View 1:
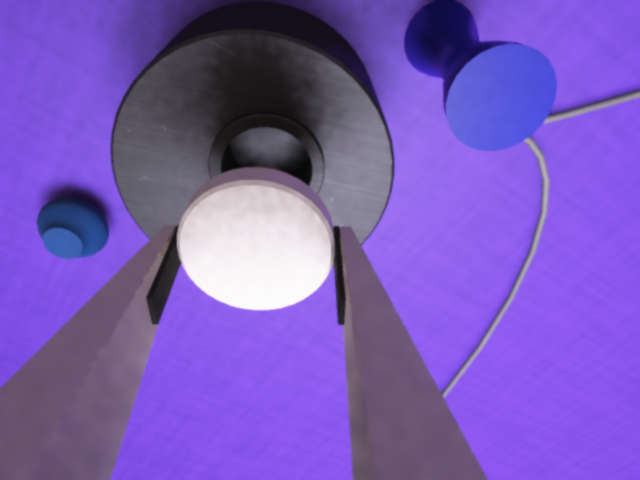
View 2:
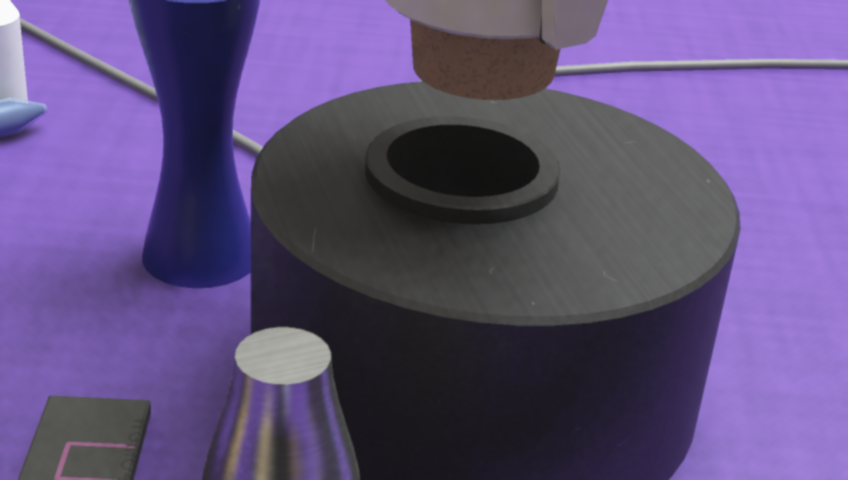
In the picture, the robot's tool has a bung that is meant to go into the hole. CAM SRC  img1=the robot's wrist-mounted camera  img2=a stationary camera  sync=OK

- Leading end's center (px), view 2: (483, 68)
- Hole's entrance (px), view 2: (463, 158)
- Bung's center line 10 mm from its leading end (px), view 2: (487, 20)
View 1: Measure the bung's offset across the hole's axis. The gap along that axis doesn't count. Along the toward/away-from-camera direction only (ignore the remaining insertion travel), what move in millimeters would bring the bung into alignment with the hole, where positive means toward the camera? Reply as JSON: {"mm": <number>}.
{"mm": 3}
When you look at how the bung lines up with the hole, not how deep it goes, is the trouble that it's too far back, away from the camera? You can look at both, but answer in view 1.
Yes
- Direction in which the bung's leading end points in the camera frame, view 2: [-0.05, 0.84, 0.54]
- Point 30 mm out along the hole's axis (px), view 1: (260, 218)
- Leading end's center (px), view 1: (263, 207)
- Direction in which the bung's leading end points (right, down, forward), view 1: [-0.01, -0.55, 0.84]
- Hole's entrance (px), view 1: (266, 170)
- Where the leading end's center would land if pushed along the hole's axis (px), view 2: (474, 156)
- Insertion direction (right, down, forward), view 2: [-0.07, 0.85, 0.52]
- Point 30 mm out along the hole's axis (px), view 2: (476, 19)
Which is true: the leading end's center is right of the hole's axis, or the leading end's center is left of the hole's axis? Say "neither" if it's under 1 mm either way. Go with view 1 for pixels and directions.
neither
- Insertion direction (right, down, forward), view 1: [-0.02, -0.57, 0.82]
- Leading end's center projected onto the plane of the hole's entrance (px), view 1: (267, 178)
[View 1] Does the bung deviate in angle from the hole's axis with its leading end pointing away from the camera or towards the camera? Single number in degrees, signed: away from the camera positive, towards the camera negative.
1
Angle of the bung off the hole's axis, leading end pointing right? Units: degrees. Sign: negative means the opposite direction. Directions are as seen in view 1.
1
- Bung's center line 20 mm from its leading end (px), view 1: (257, 243)
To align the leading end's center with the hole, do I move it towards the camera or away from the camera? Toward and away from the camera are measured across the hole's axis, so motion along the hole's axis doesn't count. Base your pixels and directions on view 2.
Towards
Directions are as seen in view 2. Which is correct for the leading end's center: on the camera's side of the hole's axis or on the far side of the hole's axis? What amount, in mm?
Far side, 2 mm
